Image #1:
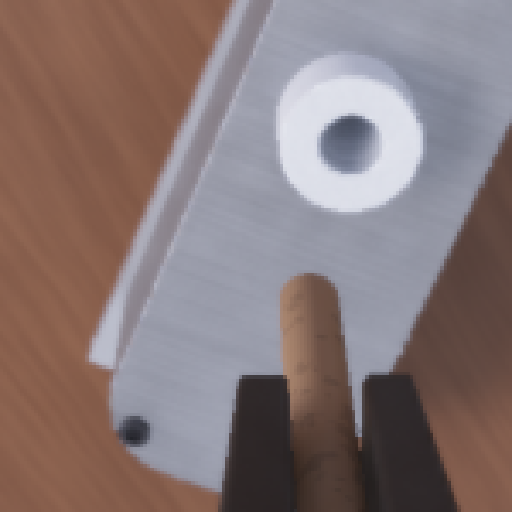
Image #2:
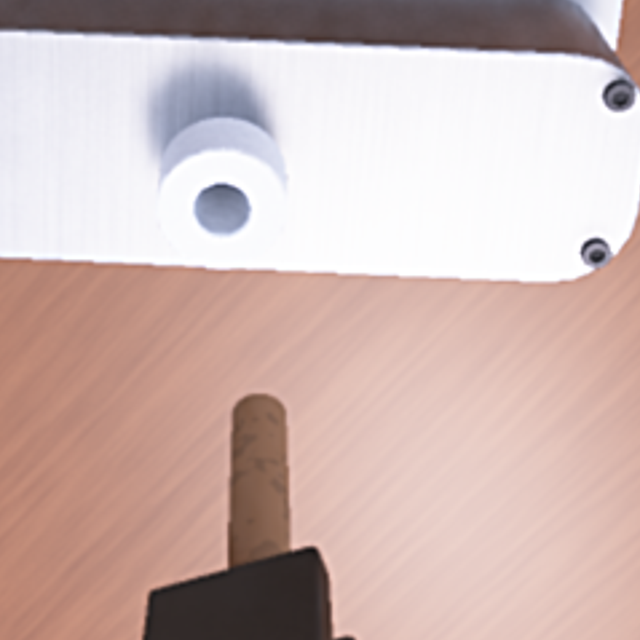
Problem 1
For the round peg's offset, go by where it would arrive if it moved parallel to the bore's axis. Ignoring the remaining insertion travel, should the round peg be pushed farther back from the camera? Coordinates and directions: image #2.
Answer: No.
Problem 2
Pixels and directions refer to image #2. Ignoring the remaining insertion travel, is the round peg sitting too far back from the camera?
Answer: Yes.
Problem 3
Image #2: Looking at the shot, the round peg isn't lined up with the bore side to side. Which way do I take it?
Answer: Left
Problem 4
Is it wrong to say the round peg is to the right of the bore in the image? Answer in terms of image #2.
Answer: No
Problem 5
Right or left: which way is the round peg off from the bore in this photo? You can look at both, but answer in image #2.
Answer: It's off to the right.
